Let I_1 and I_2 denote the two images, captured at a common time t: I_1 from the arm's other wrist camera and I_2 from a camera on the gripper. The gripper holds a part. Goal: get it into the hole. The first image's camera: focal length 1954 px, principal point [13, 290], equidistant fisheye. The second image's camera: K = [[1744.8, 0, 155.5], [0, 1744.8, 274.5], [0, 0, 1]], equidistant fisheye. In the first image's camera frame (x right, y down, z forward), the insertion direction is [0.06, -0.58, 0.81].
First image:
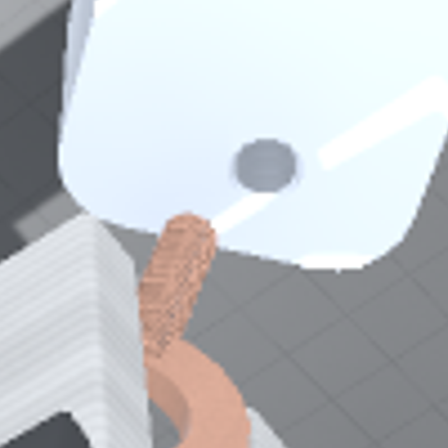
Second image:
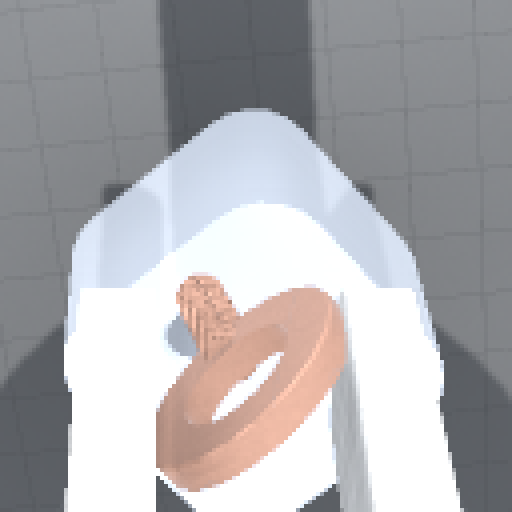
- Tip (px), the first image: [191, 236]
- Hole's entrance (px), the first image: [265, 170]
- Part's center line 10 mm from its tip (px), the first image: [168, 290]
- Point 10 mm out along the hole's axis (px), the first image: [270, 223]
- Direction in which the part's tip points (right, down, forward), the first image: [0.30, -0.57, 0.77]
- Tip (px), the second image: [200, 296]
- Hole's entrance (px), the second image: [192, 337]
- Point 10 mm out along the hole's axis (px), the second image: [194, 380]
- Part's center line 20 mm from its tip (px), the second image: [229, 351]
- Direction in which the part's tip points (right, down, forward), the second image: [-0.13, -0.29, 0.95]
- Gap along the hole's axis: 0.0056 m
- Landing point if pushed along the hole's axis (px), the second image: [199, 273]
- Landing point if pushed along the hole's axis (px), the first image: [190, 206]
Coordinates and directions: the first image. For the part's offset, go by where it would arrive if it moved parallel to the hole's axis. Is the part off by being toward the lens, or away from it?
Away from the lens, 3.9 mm.
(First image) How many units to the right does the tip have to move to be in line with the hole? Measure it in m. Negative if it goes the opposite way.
0.0082
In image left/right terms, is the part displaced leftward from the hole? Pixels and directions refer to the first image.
Yes
